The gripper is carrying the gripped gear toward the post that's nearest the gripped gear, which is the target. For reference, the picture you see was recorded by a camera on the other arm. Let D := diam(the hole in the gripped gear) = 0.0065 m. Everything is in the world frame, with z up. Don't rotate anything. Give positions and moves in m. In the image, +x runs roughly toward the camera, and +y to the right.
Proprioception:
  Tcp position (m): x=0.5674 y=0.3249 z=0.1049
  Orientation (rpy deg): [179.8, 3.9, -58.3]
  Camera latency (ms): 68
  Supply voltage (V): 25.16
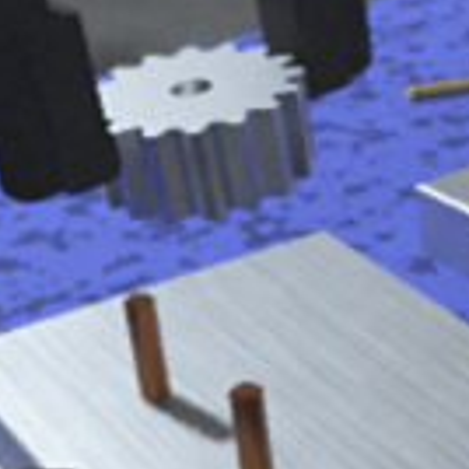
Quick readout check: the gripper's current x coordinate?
0.5674

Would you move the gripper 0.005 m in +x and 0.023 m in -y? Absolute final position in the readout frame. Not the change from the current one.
x=0.5724 y=0.3019 z=0.1049
